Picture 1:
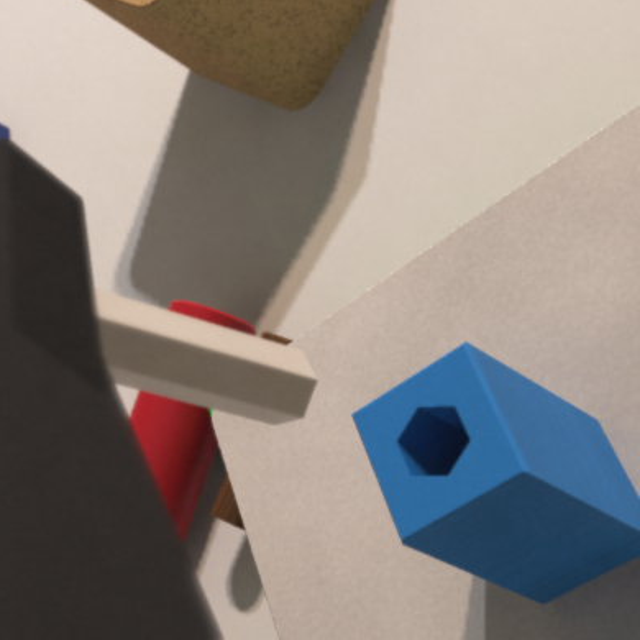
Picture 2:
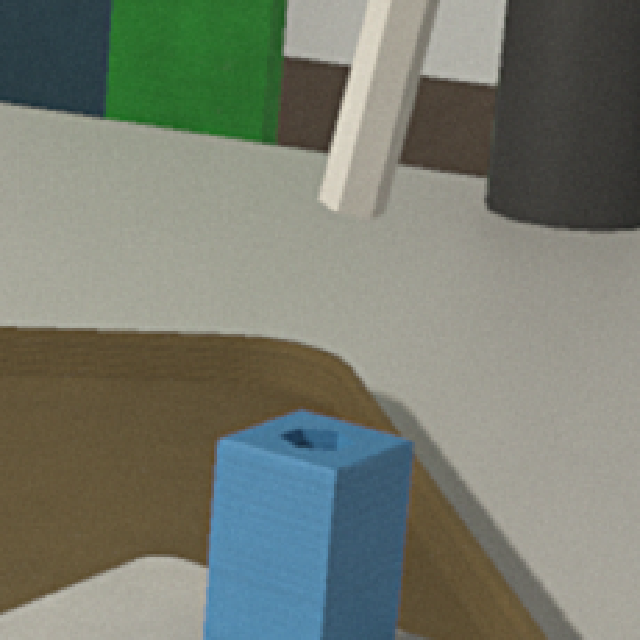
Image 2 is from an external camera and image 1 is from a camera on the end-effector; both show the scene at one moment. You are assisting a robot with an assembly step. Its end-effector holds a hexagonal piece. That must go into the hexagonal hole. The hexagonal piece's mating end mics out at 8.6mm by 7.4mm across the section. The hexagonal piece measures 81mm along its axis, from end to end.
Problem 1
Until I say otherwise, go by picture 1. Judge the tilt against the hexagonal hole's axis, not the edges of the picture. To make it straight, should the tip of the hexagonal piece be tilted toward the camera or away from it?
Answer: The tip should be tilted 6° away from the camera.
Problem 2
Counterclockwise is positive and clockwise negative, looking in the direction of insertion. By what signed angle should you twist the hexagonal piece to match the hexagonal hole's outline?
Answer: -7°
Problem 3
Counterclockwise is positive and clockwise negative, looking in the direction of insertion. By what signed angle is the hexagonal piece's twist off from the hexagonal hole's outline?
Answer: +7°
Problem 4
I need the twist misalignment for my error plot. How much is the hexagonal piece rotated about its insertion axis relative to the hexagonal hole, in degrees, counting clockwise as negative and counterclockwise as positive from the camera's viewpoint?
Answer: 7°
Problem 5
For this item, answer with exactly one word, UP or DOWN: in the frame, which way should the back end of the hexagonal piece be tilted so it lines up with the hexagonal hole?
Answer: UP
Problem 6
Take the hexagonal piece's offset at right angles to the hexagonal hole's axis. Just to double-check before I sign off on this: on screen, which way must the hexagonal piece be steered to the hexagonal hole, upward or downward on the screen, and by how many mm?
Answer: Upward, 2.0 mm
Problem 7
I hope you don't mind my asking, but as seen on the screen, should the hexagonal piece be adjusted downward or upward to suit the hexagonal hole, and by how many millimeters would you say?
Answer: Upward, 2.0 mm
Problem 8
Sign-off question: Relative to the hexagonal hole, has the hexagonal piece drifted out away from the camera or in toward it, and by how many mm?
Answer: In toward the camera, 2.8 mm
